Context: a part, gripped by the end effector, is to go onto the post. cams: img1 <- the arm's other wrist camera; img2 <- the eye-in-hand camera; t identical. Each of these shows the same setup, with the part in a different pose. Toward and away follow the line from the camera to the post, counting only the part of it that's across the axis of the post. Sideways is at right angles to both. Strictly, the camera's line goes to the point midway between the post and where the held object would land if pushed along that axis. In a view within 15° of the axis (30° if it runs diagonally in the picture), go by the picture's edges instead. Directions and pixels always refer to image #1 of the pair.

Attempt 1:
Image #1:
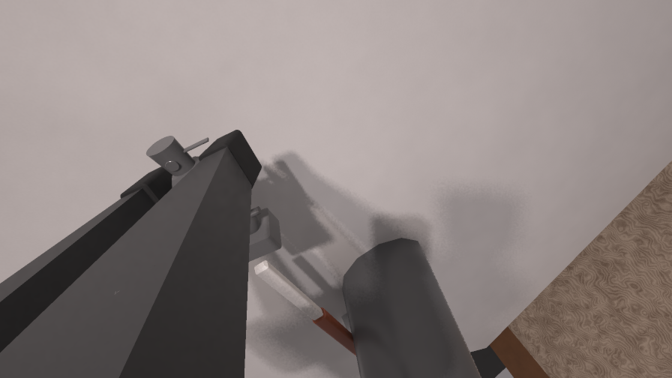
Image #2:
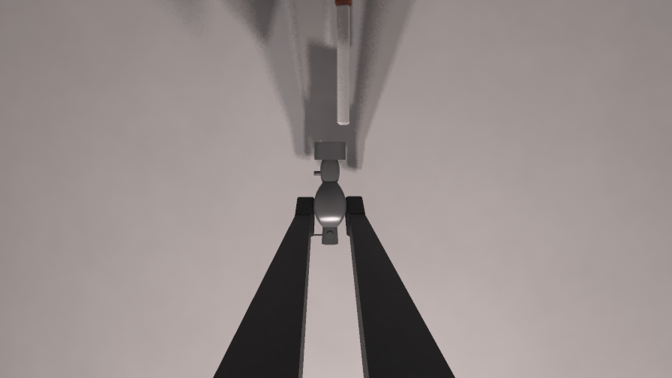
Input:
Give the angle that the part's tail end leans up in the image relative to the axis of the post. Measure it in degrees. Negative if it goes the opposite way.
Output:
-0.5

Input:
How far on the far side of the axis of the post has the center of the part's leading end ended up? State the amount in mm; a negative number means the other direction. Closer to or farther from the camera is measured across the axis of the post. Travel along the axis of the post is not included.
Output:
-0.8

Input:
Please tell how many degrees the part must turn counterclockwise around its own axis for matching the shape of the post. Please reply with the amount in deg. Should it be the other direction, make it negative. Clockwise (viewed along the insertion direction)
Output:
11.0

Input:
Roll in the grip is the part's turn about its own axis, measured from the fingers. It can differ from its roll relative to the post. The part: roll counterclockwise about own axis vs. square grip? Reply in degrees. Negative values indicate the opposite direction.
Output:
0.0
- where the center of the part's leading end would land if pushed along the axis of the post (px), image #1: [274, 251]

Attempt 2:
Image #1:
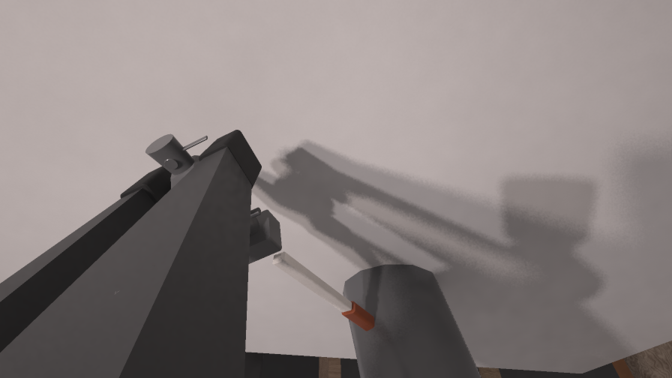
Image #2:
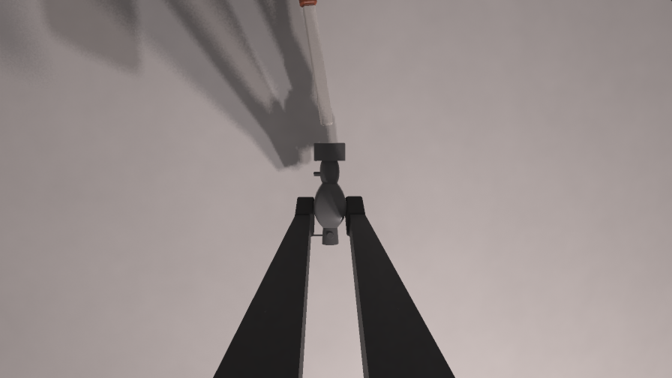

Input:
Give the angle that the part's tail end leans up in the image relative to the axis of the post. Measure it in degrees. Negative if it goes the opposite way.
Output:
5.2

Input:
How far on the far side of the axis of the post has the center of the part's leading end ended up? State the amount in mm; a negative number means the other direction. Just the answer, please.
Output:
1.0

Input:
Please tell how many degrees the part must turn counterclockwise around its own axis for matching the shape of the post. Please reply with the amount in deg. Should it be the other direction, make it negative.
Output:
-10.4

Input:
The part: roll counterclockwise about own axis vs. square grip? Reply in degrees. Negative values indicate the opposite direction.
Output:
0.0
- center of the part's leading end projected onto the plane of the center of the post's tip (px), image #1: [277, 253]

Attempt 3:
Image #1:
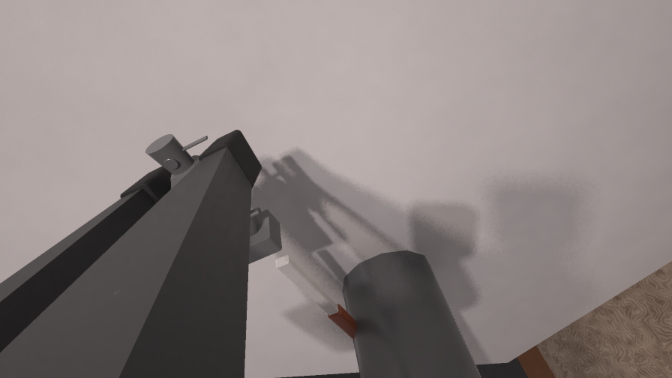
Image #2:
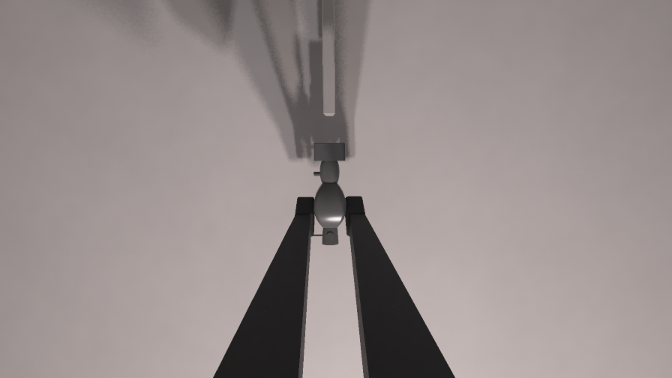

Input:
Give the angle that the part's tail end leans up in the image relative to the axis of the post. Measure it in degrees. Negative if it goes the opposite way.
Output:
0.0

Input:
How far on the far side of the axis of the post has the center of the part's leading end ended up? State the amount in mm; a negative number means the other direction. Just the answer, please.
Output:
0.0

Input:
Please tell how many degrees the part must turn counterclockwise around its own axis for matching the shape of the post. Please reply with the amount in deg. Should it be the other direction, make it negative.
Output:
0.0

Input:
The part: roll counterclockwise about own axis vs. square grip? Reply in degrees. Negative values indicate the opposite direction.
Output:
0.0
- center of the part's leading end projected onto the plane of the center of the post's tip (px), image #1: [280, 260]

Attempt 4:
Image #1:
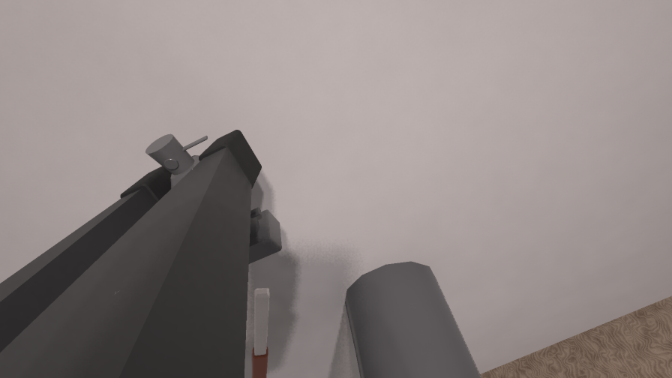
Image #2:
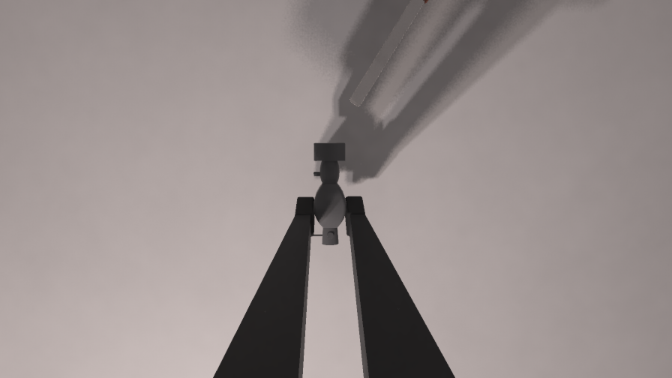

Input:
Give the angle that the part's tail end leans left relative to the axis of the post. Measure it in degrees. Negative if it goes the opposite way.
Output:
32.3

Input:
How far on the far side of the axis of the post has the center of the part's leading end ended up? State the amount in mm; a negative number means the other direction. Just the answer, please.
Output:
7.8

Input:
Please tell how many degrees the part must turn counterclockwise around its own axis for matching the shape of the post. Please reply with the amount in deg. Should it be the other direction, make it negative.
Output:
0.0

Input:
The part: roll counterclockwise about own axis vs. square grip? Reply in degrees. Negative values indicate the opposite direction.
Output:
0.0
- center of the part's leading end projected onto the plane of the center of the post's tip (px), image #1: [262, 276]
